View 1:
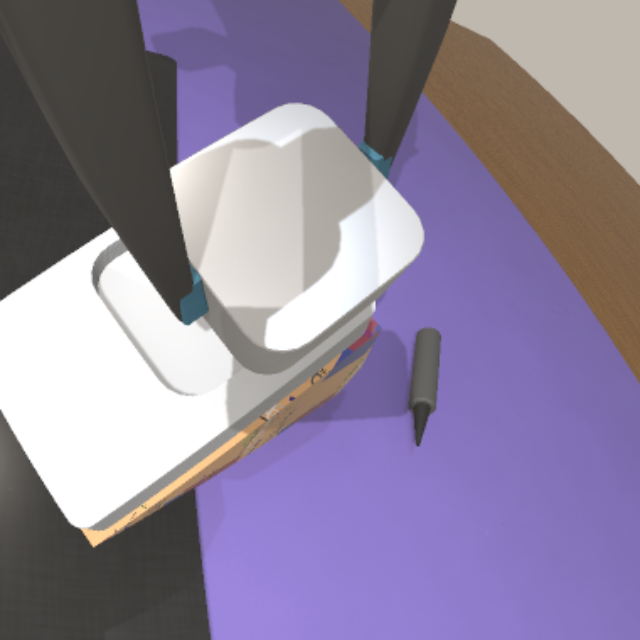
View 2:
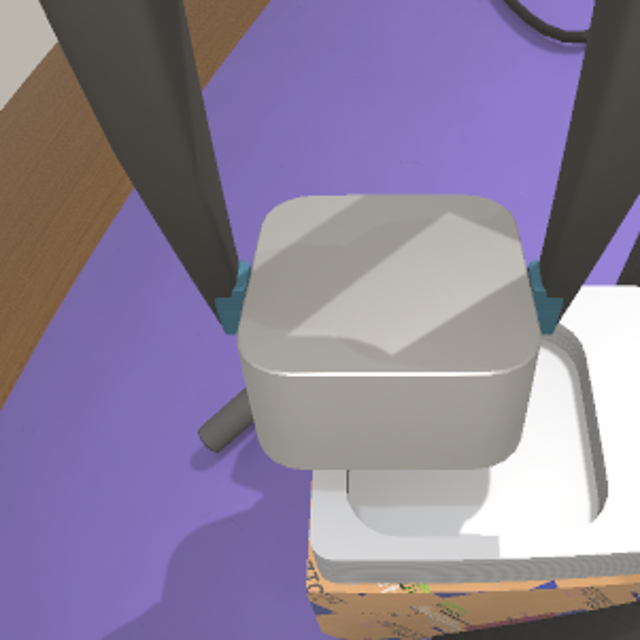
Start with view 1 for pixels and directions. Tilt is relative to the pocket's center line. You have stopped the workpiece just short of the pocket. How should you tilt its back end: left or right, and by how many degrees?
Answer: Left, 5°

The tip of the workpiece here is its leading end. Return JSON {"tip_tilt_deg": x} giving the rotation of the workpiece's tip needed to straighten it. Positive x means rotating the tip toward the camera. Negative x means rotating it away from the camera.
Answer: {"tip_tilt_deg": 7}

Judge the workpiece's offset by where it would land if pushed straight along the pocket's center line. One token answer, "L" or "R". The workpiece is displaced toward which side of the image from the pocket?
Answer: R

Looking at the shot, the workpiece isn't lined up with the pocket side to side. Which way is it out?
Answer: Right

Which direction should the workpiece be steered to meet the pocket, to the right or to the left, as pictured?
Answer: It should be steered to the left.

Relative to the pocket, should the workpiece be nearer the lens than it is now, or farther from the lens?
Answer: Nearer

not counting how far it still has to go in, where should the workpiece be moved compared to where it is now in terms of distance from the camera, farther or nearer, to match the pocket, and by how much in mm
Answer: nearer, 3.5 mm
